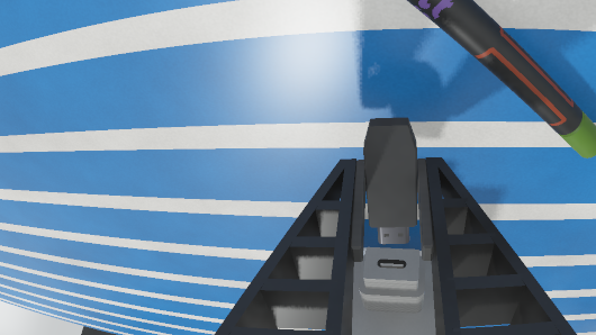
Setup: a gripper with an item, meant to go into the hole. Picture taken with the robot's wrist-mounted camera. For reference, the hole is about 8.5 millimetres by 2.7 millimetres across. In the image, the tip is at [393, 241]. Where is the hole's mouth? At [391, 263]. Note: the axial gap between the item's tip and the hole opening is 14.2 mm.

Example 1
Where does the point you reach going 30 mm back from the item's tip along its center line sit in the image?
[390, 142]
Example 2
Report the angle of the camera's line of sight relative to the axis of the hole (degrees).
24°
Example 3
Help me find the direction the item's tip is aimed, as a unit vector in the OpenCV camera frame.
[0.03, 0.85, 0.53]
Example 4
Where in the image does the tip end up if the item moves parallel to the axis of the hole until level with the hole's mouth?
[395, 263]
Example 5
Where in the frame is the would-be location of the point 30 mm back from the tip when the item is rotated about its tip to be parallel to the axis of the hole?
[390, 175]
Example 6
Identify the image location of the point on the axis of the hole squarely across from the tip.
[390, 241]
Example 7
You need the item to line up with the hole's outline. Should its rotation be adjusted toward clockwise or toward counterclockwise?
It should be adjusted toward clockwise.
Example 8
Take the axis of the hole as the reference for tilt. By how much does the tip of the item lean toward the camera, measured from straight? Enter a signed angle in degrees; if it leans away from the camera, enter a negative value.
21°
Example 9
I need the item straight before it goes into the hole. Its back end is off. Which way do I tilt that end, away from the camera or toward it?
Toward the camera.
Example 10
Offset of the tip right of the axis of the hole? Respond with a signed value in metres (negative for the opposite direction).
0.001
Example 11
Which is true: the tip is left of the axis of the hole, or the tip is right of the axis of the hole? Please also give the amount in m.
Right, 0.001 m
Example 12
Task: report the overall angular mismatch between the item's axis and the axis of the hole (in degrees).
21°
